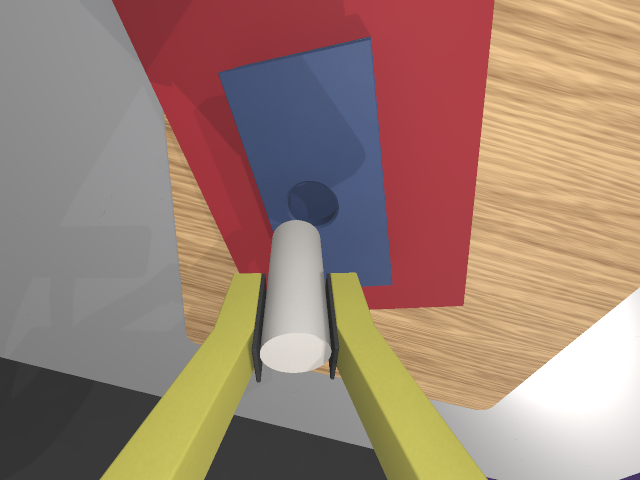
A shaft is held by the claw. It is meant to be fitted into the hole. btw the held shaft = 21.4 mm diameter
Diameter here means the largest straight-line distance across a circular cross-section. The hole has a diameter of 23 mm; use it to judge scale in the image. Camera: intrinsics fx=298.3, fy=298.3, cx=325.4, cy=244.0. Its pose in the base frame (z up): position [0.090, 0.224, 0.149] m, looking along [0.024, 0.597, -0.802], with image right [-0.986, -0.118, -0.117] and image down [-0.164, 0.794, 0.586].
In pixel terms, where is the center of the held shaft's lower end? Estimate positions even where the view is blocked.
[296, 240]
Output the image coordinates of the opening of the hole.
[311, 206]
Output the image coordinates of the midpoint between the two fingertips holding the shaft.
[296, 290]
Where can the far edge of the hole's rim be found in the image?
[305, 225]
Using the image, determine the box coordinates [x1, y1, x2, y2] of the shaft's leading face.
[272, 220, 320, 257]
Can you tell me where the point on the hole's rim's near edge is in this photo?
[319, 184]
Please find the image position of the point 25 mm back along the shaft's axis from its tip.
[296, 279]
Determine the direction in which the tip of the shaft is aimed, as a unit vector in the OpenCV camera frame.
[-0.07, -0.62, 0.78]
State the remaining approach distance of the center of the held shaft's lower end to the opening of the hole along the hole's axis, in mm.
12.6 mm
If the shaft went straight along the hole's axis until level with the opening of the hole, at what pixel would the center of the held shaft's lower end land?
[301, 225]
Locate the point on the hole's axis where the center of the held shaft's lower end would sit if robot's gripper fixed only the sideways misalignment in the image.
[307, 220]
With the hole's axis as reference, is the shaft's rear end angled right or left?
Right
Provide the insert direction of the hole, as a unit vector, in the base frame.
[0.00, 0.00, -1.00]
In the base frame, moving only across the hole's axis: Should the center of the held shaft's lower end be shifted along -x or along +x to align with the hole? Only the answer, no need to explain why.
-x
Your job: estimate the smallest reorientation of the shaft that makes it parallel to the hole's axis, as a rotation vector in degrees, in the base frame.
[1, 11, 0]
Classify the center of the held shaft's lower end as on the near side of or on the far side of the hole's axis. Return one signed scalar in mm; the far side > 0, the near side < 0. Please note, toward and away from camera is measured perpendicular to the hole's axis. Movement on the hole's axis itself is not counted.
11.7
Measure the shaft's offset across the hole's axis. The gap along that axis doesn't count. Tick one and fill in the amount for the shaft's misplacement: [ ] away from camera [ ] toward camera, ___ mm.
Away from camera, 11.7 mm
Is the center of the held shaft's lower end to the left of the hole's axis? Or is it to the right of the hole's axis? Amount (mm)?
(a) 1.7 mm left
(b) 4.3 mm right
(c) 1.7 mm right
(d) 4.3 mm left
a
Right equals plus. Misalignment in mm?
-1.7 mm
